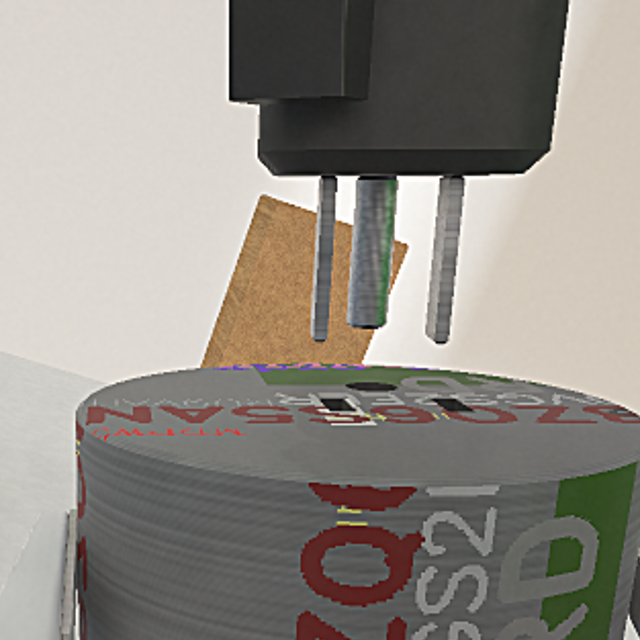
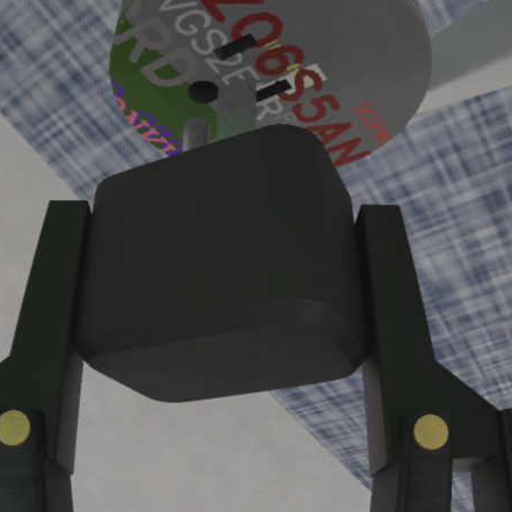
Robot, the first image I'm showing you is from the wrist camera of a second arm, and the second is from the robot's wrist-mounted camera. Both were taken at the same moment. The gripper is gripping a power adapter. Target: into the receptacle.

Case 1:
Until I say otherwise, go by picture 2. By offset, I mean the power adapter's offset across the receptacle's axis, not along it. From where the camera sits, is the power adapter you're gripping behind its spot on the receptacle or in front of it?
Behind

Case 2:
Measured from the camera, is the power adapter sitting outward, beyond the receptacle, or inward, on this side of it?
Outward

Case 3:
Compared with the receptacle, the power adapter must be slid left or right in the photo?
Right

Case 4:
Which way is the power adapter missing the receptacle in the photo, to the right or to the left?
It's missing it to the left.

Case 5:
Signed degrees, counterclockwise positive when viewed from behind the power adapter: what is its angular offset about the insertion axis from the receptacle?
-7

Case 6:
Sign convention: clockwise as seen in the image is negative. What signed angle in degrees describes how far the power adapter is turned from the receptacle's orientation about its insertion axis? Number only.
-7
